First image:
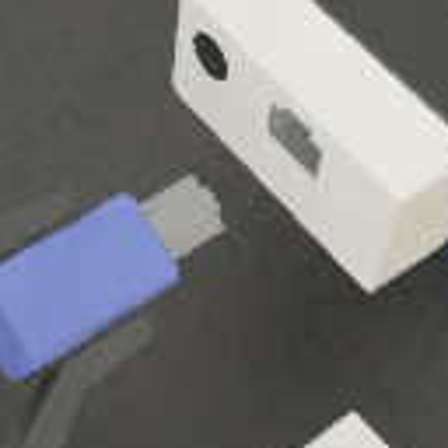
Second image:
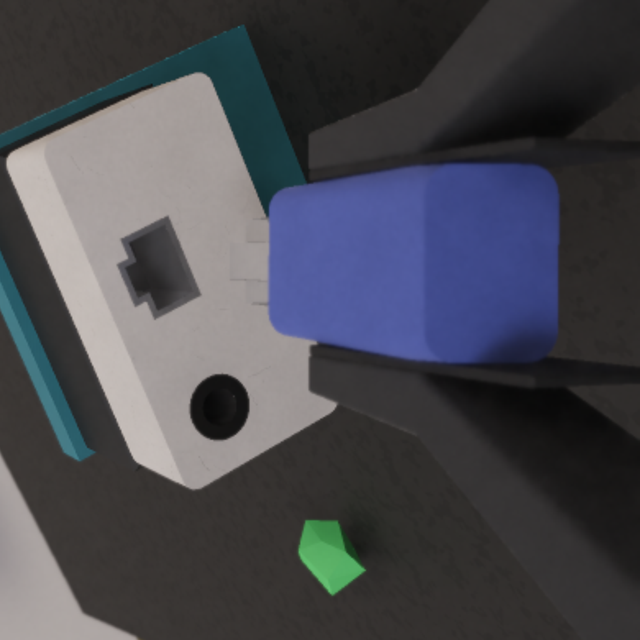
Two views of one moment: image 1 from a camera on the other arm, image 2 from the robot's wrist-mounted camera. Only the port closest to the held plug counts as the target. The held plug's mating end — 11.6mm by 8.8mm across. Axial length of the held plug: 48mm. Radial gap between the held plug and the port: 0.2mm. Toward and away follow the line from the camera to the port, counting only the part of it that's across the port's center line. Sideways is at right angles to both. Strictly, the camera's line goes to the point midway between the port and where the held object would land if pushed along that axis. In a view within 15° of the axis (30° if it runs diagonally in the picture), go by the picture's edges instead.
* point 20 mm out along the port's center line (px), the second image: [229, 270]
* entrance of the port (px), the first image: [294, 140]
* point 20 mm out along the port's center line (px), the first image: [210, 190]
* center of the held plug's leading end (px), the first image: [200, 205]
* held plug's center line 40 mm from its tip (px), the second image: [435, 262]
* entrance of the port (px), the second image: [161, 267]
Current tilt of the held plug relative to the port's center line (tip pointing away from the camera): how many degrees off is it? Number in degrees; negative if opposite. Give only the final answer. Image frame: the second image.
+11
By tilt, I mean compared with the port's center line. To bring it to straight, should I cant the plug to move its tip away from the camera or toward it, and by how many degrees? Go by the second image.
Tip toward the camera, 11°
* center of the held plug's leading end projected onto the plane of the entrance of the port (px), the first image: [286, 154]
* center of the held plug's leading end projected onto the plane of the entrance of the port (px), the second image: [192, 259]
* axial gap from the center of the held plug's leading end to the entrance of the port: 20.8 mm
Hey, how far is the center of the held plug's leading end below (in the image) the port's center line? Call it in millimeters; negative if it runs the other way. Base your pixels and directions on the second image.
-1.5
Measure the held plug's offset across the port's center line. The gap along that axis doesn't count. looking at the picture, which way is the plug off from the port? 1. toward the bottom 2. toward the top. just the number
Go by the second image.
2
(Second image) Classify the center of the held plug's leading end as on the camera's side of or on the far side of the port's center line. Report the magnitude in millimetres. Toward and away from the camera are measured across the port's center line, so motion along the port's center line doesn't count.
far side, 5.5 mm
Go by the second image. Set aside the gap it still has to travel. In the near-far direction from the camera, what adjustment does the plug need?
Move it nearer the camera.
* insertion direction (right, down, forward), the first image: [0.83, -0.43, 0.36]
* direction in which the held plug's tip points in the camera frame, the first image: [0.77, -0.37, 0.52]
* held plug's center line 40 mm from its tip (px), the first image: [35, 307]
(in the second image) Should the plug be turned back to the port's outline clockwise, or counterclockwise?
counterclockwise
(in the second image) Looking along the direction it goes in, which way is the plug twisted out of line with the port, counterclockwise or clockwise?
It's twisted 25° clockwise out of line.
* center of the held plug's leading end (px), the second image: [267, 261]
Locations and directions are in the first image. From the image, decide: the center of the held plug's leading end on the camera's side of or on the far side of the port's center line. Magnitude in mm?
far side, 5.5 mm
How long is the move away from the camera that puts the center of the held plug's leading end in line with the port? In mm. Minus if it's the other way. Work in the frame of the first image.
-5.5
